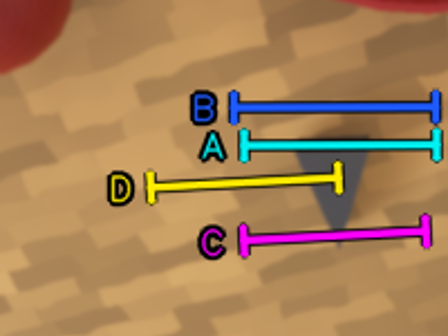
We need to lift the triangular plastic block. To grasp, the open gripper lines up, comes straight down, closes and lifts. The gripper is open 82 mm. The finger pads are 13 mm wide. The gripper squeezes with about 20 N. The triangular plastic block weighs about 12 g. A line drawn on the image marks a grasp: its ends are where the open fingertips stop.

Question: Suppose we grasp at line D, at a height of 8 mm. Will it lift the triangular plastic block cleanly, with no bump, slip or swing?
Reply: No.
